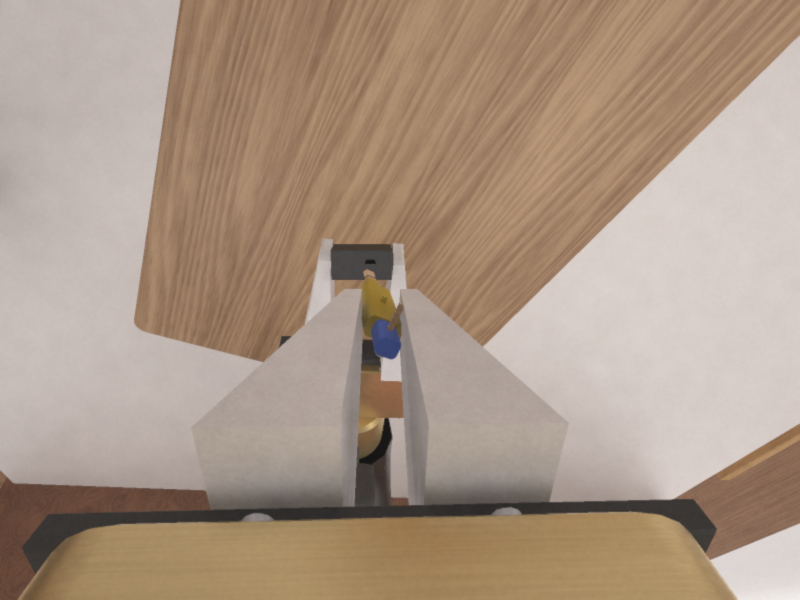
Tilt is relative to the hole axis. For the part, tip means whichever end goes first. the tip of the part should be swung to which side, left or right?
right

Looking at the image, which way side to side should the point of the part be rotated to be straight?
Right

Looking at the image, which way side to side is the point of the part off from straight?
Left

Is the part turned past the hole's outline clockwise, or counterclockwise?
clockwise

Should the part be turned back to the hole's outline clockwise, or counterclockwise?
counterclockwise

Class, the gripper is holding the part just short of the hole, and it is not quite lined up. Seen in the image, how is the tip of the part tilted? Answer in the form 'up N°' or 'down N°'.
up 2°
